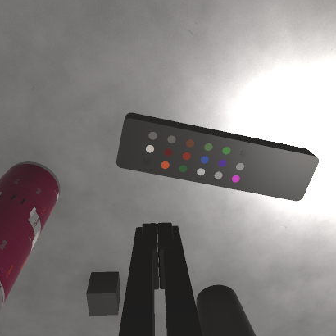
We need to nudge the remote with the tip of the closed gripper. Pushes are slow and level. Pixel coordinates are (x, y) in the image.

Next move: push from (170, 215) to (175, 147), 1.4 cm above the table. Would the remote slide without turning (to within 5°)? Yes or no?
No
